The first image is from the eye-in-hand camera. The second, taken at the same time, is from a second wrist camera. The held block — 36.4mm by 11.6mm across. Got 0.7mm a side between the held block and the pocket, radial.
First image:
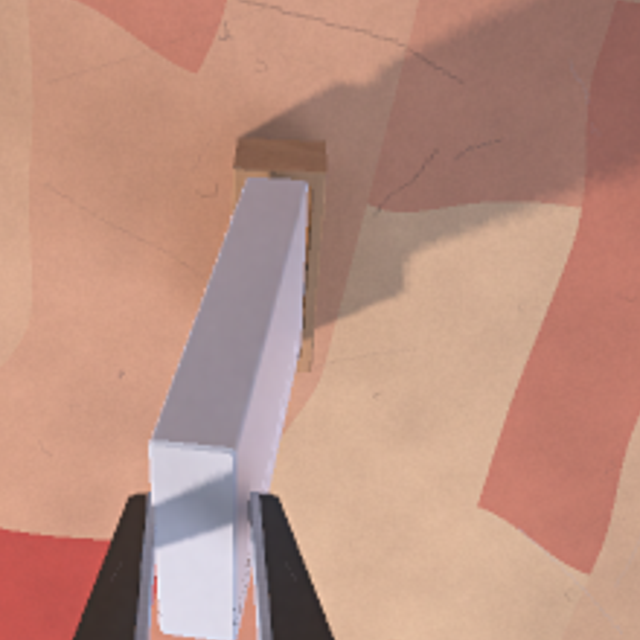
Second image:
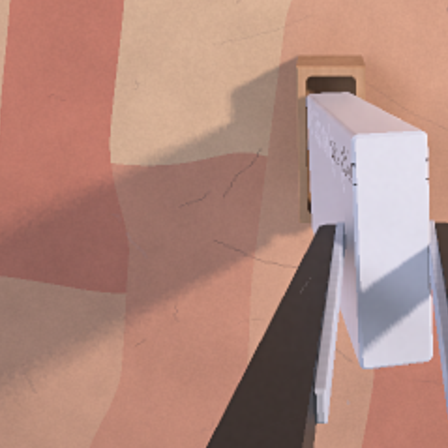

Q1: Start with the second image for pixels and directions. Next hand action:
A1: Swing the held block's back end 6.4 deg left and 6.9 deg away from the camera, pivoting on its tip. Shift the held block 3 mm toward the camera. Then slide it straight in.
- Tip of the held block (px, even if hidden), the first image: (274, 265)
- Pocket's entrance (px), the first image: (273, 276)
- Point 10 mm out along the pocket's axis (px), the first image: (272, 296)
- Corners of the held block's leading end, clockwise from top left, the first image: (248, 178), (305, 182), (298, 344), (247, 339)
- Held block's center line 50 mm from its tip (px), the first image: (232, 417)
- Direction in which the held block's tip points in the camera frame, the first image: [0.19, -0.60, 0.78]
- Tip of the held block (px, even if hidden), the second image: (331, 162)
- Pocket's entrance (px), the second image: (331, 146)
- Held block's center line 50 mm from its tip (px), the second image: (361, 205)
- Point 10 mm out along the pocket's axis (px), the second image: (331, 157)
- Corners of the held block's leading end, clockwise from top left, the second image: (308, 95), (349, 93), (354, 226), (314, 230)
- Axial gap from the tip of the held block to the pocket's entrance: 3 mm
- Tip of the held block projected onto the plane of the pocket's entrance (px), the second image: (331, 159)
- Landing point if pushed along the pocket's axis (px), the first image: (275, 259)
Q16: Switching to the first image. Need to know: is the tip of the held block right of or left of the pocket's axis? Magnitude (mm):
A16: 0 mm
